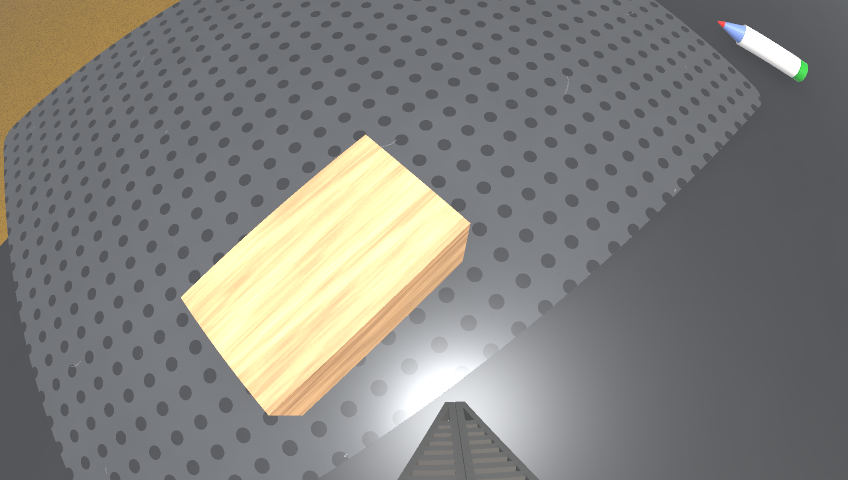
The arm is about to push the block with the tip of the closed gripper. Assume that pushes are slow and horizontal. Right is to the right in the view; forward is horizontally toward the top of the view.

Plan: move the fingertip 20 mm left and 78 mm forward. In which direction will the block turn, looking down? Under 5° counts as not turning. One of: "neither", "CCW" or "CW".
CCW
